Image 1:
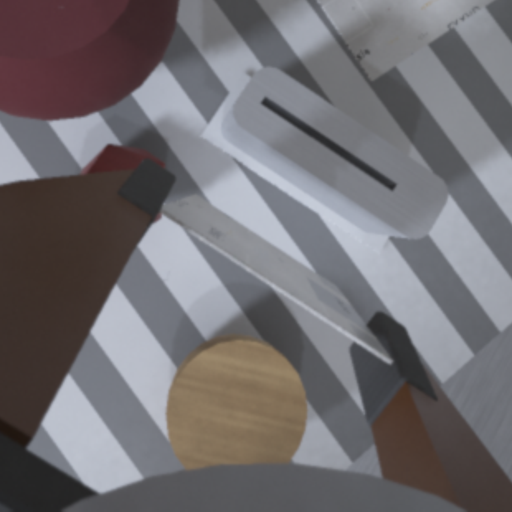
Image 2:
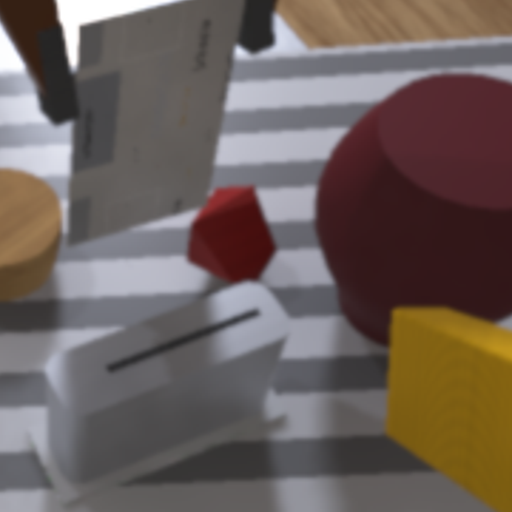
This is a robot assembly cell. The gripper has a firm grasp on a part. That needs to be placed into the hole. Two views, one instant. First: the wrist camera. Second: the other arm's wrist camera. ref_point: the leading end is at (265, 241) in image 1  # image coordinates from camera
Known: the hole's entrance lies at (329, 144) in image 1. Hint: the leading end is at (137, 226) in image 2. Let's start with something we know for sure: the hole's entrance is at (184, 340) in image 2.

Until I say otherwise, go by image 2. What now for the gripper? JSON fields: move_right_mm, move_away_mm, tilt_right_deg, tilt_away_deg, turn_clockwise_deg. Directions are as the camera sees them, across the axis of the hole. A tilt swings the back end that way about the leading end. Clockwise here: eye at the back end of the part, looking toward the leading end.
{"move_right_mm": 20.6, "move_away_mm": -35.5, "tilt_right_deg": 0, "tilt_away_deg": -8, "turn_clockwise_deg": 0}
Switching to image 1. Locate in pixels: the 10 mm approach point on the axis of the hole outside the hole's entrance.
(336, 141)
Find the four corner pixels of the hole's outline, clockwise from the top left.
(265, 95), (397, 184), (392, 191), (260, 103)
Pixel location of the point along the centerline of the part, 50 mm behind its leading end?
(269, 261)
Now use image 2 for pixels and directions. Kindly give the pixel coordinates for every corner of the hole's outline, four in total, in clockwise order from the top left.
(104, 365), (256, 307), (261, 314), (109, 373)
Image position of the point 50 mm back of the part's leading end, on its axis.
(151, 107)
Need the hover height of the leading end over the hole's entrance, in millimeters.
12.4 mm
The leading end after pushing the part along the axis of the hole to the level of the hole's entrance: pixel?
(135, 248)
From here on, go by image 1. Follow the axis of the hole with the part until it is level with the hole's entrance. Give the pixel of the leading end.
(259, 239)
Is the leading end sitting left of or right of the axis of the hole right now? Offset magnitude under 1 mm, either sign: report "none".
left
